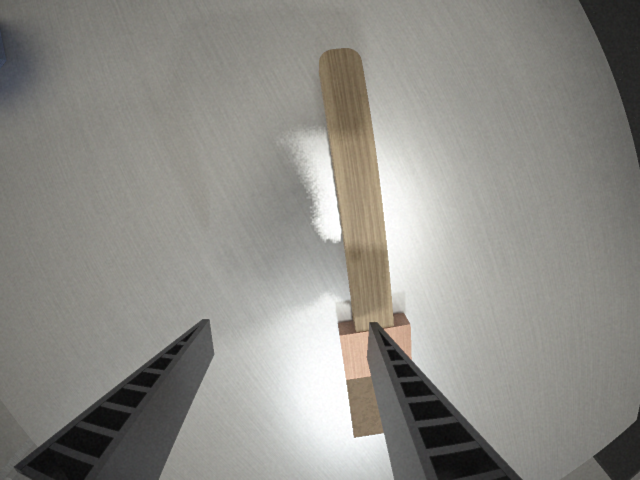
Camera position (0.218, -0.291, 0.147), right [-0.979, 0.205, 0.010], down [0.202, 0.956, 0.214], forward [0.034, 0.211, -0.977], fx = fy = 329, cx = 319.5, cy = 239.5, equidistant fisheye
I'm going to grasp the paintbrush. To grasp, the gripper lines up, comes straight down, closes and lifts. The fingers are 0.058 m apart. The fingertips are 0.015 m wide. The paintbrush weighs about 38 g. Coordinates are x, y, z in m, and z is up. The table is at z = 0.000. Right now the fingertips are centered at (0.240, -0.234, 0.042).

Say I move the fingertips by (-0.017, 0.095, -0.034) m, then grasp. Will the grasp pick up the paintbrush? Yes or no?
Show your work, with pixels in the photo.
Open fingertips: (311, 439) and (408, 435)
Their height above the table: 0.008 m
Way in: clear.
The fingers overlap it by 0.004 m from their tips.
They meet a corner or a slope.
That's too steep for friction to hold.
Answer: No

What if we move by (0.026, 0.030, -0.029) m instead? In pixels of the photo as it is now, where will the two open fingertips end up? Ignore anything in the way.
(202, 366) and (316, 372)
